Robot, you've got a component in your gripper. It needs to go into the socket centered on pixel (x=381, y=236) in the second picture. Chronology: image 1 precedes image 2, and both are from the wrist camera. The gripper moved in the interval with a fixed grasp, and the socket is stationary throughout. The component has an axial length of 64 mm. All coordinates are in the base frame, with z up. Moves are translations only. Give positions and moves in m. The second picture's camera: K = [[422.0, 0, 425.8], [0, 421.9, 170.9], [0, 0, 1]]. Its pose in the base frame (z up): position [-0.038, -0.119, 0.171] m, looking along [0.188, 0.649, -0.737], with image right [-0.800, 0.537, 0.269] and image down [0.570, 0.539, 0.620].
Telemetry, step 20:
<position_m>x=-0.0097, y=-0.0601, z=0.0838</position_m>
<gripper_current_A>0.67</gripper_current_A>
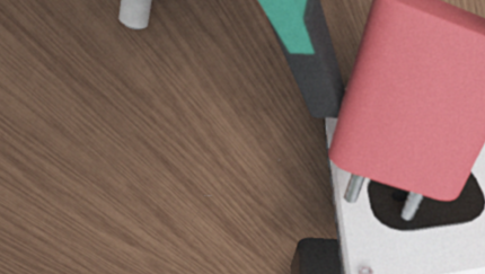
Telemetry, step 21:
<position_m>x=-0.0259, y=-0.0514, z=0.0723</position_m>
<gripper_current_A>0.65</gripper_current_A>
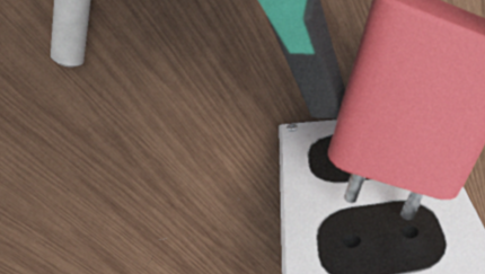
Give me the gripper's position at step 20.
x=-0.0097, y=-0.0601, z=0.0838
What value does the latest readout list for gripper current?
0.65 A
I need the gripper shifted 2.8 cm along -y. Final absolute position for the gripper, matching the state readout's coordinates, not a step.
x=-0.0259, y=-0.0794, z=0.0723
